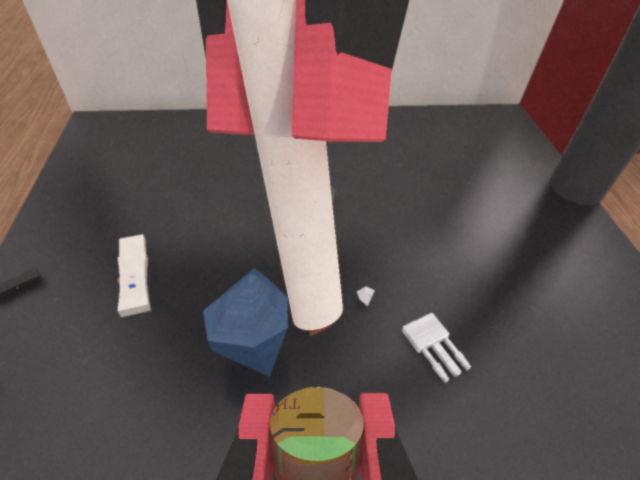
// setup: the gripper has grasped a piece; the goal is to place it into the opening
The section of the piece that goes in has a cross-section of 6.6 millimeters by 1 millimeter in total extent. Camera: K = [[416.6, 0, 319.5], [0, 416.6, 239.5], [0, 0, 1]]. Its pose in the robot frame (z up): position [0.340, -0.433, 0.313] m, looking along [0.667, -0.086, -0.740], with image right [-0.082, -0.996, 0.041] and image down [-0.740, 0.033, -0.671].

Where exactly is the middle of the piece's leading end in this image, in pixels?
(320, 329)
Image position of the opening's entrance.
(310, 414)
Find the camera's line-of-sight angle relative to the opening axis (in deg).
45 degrees
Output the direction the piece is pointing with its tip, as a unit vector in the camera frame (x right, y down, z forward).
[0.10, 0.80, 0.59]
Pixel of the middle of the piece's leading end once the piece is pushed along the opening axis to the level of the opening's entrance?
(320, 391)
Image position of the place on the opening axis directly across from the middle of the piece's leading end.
(309, 350)
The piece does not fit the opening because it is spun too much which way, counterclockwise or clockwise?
counterclockwise
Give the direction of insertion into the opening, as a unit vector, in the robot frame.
[-0.43, 0.00, -0.90]
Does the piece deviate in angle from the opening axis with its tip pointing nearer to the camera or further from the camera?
further
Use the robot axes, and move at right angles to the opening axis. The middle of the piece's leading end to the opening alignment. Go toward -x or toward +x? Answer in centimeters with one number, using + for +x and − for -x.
-0.8
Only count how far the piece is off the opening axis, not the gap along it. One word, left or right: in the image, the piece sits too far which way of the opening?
right
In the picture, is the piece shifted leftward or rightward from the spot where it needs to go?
It's shifted rightward.
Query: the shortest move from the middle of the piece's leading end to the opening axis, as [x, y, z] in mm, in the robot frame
[-7.5, 3.5, 3.6]
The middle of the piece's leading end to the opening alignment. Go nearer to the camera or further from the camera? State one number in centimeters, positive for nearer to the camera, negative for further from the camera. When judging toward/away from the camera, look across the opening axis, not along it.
0.9
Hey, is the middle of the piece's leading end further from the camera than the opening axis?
yes
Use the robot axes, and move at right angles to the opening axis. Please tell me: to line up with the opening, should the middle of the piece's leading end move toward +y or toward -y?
+y
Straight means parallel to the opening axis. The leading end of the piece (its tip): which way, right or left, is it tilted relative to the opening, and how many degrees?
Right, 6°
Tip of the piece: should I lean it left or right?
Left.
